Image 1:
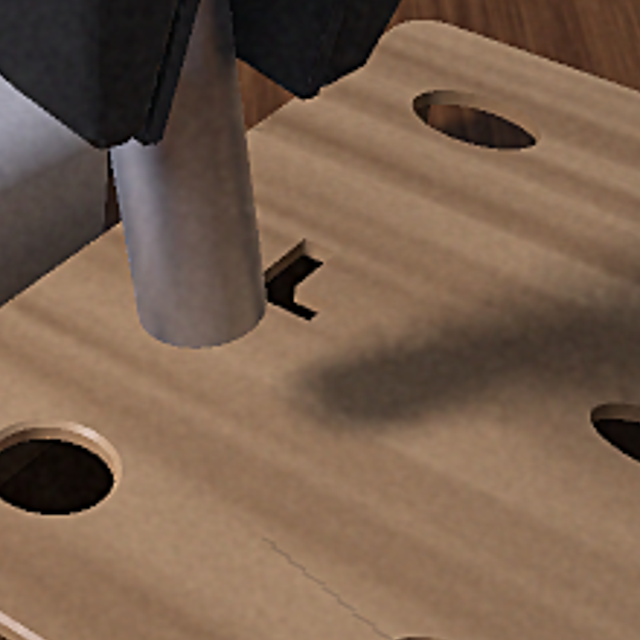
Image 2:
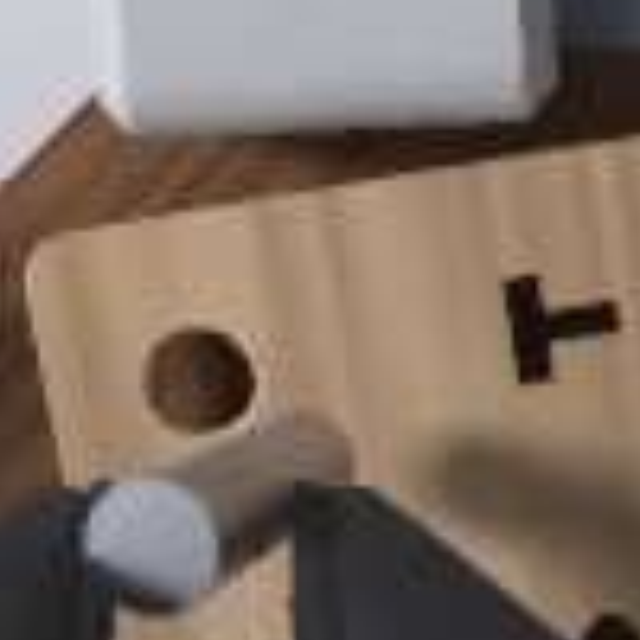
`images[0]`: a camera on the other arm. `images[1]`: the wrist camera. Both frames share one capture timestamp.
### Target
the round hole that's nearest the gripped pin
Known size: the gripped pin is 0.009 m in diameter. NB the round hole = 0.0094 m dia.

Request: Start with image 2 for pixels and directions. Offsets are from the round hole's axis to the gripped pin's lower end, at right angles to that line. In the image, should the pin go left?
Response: Yes
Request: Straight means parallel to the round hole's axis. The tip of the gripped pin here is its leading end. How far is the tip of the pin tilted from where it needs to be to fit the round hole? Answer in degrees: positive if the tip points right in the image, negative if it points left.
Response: +10°
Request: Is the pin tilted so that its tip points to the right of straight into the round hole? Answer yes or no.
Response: yes
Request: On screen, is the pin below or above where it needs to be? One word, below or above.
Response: below
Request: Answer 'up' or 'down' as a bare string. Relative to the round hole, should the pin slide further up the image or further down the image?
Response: up
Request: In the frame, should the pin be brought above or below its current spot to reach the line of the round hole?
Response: Above
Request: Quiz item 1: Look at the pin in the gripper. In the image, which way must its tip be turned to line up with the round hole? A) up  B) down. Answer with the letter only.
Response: A
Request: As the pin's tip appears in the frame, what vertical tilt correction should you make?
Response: Tip tilted up
